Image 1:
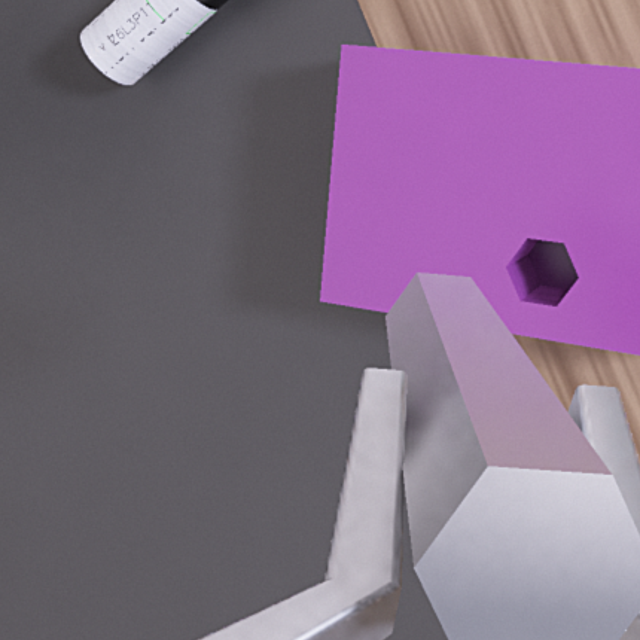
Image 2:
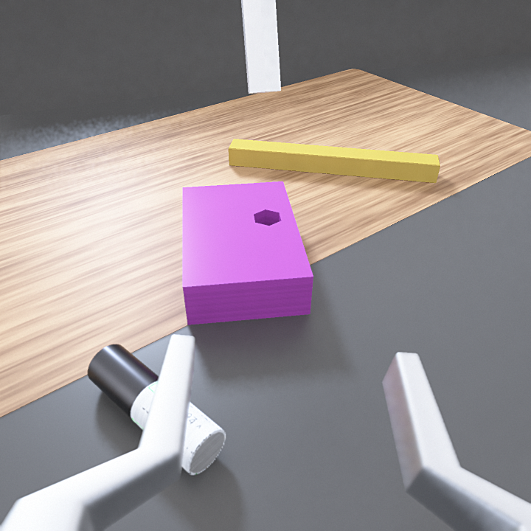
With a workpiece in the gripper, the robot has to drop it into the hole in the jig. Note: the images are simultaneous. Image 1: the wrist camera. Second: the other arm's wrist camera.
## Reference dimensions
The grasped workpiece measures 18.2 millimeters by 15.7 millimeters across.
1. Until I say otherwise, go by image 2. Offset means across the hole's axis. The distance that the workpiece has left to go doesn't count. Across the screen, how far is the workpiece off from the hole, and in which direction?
2.0 mm to the left
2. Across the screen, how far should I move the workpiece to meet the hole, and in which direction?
2.0 mm to the right
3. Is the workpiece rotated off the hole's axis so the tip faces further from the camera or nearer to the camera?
nearer
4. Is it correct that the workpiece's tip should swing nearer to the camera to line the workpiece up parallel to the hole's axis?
no
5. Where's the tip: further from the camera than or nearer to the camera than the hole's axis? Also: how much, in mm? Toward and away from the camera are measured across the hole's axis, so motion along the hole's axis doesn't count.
2.8 mm nearer
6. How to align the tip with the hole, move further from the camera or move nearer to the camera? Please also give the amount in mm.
2.8 mm further
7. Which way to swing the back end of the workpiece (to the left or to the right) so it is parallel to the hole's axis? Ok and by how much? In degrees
5° right
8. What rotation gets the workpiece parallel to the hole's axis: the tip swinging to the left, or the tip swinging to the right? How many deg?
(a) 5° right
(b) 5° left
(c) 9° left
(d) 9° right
b
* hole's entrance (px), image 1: (542, 272)
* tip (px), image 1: (439, 320)
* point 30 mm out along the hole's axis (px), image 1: (515, 291)
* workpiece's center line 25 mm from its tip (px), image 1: (453, 356)
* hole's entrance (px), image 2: (267, 217)
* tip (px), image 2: (264, 92)
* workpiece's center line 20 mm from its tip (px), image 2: (261, 50)
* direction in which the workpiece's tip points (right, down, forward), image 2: [0.07, 0.95, 0.29]
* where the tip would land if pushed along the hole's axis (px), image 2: (263, 220)
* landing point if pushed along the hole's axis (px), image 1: (533, 261)
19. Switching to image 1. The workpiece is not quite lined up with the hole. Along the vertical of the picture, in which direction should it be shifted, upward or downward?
Downward
